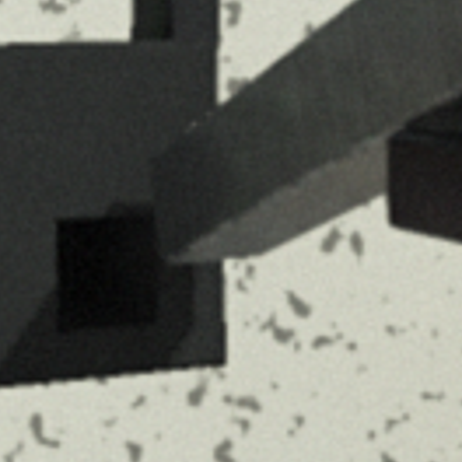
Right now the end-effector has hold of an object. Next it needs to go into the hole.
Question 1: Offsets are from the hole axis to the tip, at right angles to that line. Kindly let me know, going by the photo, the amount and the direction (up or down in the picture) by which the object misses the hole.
Up, 8 mm

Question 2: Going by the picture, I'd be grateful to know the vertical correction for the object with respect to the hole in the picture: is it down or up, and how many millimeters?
Down, 8 mm

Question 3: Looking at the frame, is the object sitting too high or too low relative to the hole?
Too high

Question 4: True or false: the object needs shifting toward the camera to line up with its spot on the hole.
True

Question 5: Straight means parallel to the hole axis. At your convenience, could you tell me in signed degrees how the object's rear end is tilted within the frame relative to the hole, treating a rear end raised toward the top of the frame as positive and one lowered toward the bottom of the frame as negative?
+12°

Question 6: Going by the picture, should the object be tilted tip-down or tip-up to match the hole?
tip-up

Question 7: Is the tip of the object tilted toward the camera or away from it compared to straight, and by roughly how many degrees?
Away from the camera, 14°

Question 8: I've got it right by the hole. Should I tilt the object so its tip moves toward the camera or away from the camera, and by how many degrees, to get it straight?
Tip toward the camera, 14°

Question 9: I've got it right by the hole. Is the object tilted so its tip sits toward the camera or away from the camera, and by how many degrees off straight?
Tip away from the camera, 14°
